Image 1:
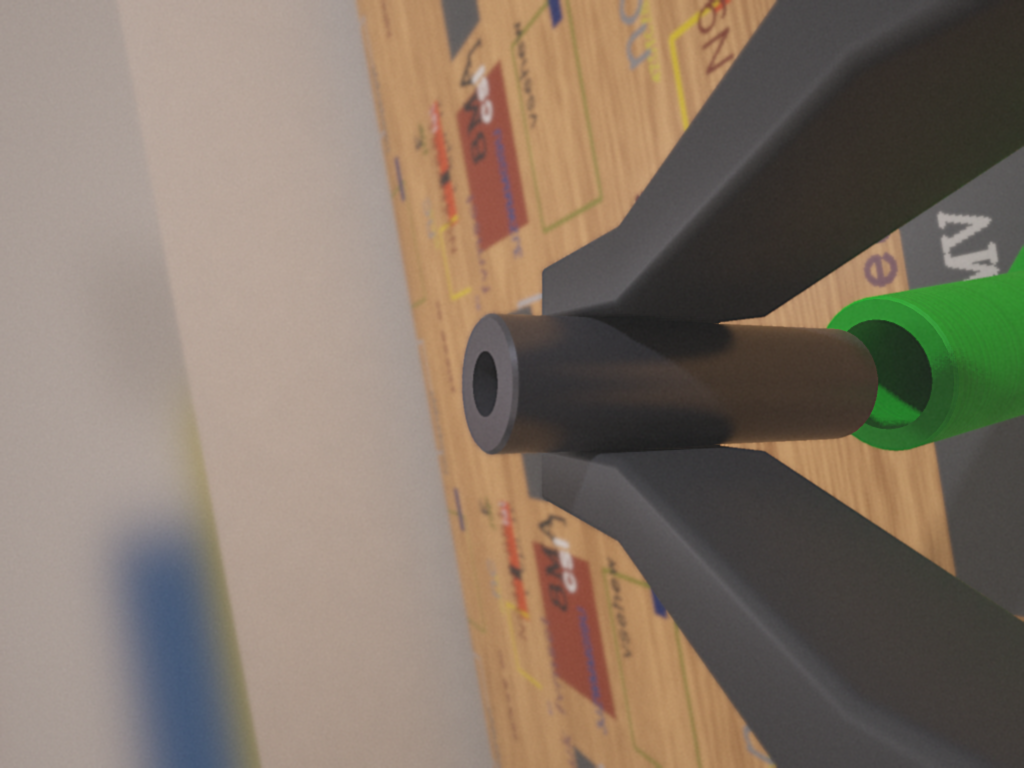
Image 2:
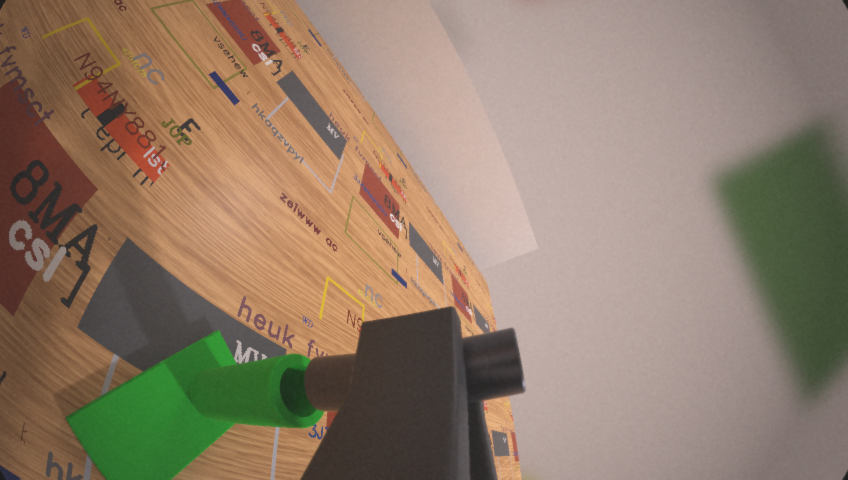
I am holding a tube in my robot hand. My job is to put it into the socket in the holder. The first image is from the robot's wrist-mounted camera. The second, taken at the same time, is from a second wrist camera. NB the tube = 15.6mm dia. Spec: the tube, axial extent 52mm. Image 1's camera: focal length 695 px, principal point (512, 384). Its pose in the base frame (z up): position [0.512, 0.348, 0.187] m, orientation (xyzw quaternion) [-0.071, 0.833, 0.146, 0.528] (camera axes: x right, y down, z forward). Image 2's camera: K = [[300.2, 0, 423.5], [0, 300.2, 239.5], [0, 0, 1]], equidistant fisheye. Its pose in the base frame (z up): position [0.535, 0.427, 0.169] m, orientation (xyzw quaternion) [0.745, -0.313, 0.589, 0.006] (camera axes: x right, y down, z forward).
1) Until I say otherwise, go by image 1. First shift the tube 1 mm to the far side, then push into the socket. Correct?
No. That move goes the wrong way. Tilt the tube's back end 9° toward the bottom of the picture and 3° to the far side, pivoting on its tip. Shift the tube 1 mm to the near side. Then push it straight in.
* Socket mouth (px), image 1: (878, 374)
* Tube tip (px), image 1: (828, 384)
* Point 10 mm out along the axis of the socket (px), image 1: (828, 386)
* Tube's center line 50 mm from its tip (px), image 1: (502, 384)
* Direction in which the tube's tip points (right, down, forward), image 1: [0.91, 0.00, 0.42]
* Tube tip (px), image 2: (321, 383)
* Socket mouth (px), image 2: (301, 390)
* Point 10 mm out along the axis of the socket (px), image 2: (325, 388)
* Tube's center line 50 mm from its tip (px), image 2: (511, 361)
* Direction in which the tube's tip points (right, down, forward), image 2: [-0.95, 0.24, 0.21]
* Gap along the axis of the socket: 8 mm
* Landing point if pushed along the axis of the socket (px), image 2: (302, 386)
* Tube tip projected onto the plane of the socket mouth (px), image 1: (869, 374)
